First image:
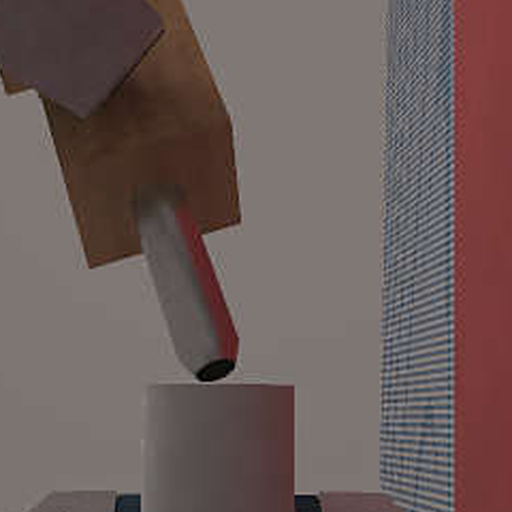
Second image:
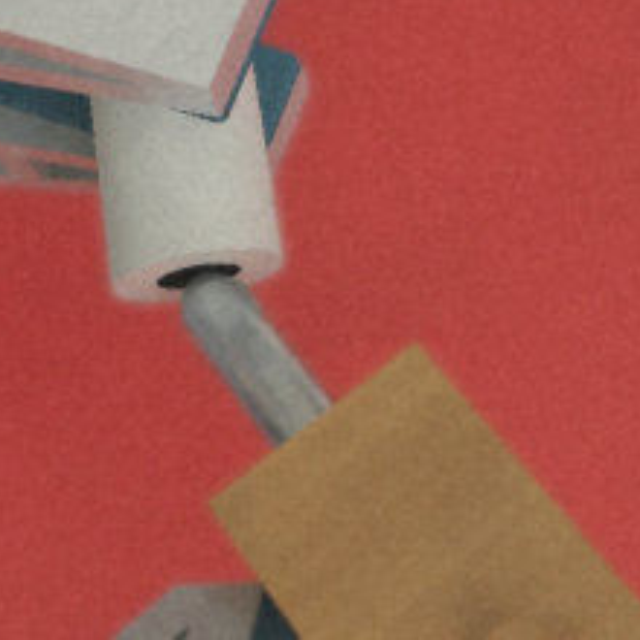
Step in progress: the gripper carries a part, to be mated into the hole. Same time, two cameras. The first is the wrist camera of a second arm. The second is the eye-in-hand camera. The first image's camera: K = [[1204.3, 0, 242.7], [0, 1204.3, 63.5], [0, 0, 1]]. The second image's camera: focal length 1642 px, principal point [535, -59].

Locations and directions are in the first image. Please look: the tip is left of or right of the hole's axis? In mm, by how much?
Left, 0.2 mm
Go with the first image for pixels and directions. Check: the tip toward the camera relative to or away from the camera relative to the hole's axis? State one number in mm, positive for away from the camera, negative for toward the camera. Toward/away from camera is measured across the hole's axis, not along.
0.0
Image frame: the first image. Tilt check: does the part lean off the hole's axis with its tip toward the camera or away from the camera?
Toward
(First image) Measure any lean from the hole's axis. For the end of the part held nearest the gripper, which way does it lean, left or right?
left
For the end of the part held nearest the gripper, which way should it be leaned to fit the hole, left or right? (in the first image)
right
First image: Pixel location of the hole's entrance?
[219, 384]
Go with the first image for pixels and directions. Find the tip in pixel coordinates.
[215, 370]
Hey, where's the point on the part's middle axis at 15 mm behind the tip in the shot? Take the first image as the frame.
[155, 194]
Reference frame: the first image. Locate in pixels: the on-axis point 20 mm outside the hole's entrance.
[221, 88]
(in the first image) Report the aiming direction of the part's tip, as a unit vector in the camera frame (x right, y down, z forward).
[0.31, 0.70, -0.64]
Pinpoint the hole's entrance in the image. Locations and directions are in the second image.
[199, 276]
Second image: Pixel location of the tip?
[200, 290]
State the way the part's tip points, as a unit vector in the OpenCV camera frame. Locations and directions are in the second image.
[-0.62, -0.53, 0.58]
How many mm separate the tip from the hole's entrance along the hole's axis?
0.9 mm
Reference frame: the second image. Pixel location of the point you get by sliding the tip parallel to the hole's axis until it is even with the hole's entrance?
[198, 275]
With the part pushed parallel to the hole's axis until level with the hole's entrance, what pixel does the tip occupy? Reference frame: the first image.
[215, 384]
